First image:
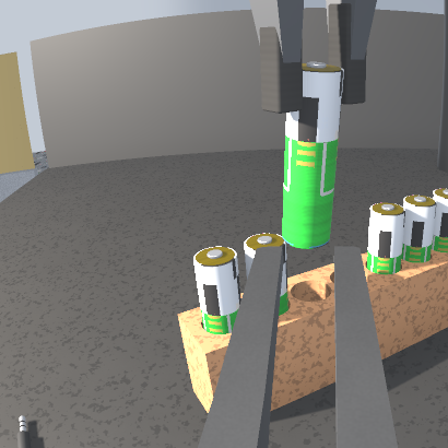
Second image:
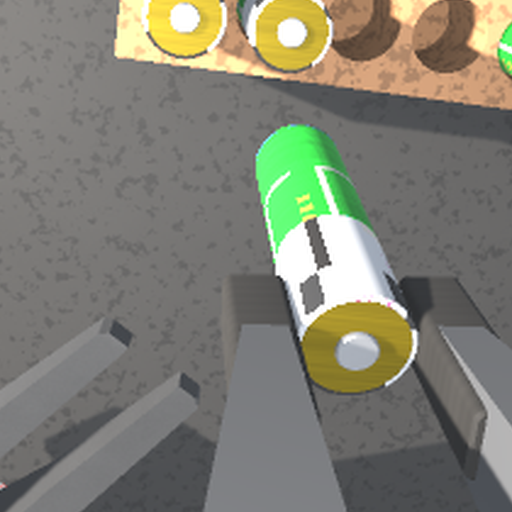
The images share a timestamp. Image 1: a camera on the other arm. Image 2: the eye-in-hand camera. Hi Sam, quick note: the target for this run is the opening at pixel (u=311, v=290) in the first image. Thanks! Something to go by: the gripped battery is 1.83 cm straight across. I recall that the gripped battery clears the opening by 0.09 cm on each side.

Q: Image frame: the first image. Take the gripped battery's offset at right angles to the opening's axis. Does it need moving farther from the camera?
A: Yes.
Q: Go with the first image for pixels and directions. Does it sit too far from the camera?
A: No.
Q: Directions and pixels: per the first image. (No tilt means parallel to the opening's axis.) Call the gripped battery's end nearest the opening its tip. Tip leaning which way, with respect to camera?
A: Away from the camera.
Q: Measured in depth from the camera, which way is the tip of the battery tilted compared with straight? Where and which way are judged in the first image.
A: Away from the camera
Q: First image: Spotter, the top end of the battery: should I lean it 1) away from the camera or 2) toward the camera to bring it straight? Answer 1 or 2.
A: 1
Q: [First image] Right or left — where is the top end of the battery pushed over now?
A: It is pushed over to the right.
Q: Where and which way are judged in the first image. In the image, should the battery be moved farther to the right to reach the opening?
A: Yes
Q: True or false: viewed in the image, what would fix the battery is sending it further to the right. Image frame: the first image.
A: True
